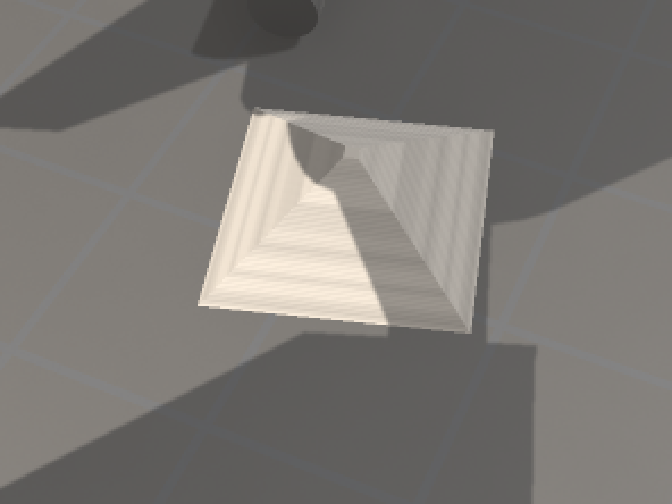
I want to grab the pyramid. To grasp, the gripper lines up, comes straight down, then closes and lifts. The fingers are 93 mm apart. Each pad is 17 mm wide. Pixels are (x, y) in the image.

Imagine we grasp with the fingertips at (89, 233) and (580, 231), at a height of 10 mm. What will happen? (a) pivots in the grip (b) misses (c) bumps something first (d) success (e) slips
e
